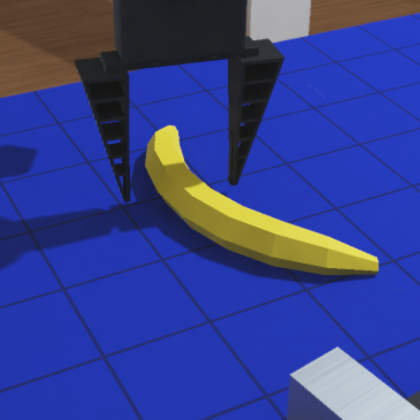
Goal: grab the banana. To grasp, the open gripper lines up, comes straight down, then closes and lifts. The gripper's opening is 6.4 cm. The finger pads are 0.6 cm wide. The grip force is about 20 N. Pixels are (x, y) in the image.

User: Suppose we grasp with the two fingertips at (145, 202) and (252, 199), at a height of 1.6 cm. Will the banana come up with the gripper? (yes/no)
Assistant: no
